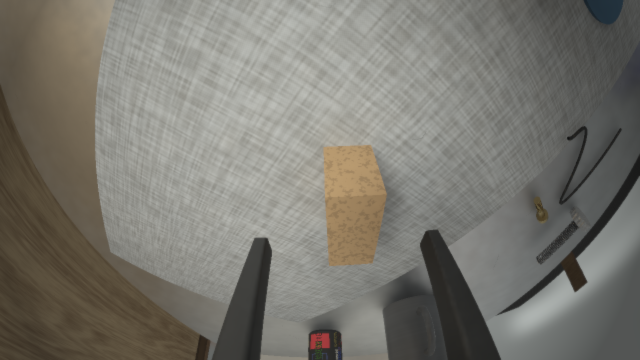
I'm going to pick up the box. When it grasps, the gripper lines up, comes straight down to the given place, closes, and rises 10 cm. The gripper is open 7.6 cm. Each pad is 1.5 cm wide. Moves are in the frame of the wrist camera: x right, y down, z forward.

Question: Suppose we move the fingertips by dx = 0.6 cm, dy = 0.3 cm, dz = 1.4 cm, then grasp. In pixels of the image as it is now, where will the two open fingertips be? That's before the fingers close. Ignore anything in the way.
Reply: (286, 243) and (421, 236)

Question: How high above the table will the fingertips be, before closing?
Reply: 4.5 cm

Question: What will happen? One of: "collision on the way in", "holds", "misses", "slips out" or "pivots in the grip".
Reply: misses
